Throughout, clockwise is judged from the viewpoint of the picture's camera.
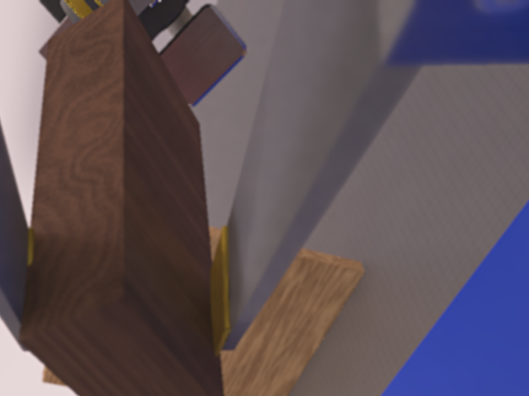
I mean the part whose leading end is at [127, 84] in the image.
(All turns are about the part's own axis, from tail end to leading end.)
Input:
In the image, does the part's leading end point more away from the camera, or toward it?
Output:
Away
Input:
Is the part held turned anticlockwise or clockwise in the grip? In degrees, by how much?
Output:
Anticlockwise, 31°
